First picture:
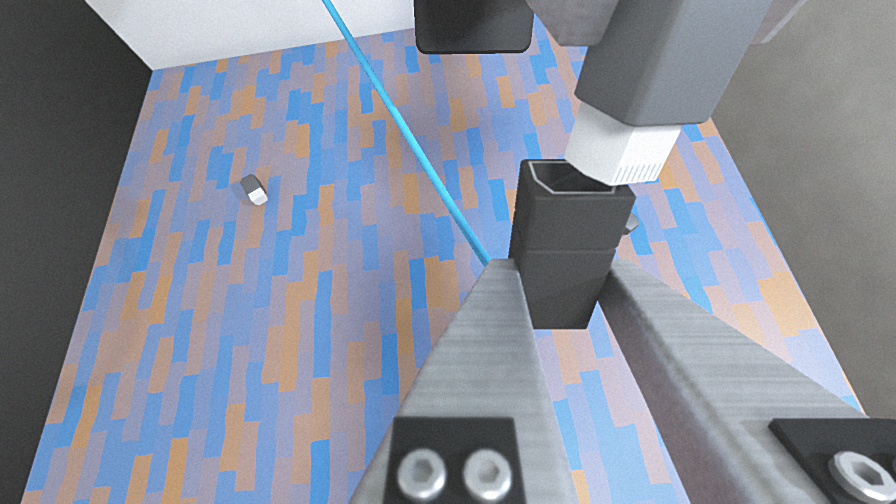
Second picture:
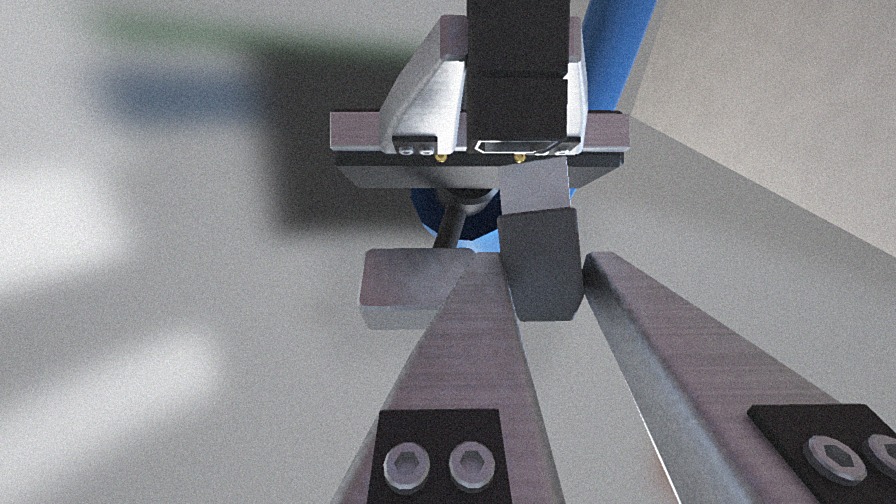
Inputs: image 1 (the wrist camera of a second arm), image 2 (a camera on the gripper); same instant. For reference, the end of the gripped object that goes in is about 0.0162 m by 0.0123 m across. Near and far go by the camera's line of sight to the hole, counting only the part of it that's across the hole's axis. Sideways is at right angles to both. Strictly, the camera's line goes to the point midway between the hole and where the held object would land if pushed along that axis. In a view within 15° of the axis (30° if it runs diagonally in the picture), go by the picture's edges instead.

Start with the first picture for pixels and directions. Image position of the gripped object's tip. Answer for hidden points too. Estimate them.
(612, 169)

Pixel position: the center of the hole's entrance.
(574, 176)

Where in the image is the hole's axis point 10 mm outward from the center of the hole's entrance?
(585, 132)

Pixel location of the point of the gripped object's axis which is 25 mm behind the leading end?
(669, 30)

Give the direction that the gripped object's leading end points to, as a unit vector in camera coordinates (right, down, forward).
[-0.10, 0.77, 0.63]

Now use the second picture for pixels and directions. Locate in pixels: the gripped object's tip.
(533, 164)

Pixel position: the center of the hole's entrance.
(512, 147)

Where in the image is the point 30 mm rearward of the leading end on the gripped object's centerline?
(544, 280)

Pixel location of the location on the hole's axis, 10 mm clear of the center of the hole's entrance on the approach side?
(511, 188)

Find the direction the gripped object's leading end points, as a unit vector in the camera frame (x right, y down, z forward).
[-0.11, -0.99, -0.06]

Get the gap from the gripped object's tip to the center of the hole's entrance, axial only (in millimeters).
3.6 mm

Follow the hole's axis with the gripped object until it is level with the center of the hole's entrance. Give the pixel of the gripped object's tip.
(533, 150)

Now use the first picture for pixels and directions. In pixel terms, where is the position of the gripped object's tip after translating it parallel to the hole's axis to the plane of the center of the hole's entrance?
(607, 184)

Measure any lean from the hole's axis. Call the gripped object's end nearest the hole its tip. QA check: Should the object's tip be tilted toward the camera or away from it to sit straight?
The tip should be tilted 4° away from the camera.

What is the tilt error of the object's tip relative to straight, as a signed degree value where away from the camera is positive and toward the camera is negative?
-4°

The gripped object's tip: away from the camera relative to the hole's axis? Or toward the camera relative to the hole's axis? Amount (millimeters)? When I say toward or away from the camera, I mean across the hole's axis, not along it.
Toward, 0.8 mm

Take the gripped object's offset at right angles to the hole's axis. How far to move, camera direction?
0.8 mm away from the camera.

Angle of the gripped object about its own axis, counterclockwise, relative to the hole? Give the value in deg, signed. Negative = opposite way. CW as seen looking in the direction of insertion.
21

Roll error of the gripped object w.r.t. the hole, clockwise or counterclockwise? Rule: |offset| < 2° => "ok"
Counterclockwise
